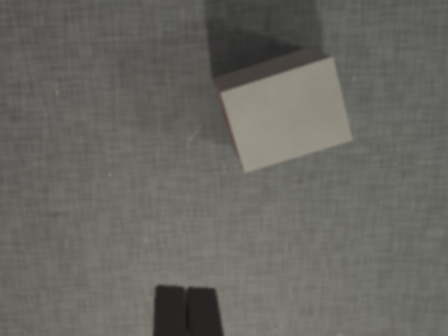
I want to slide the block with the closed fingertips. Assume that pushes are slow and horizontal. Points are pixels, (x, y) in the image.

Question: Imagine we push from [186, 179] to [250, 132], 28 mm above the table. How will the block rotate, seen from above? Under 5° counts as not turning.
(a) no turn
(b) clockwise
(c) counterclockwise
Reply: a

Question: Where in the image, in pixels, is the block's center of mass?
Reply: [276, 107]

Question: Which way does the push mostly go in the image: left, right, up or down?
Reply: right
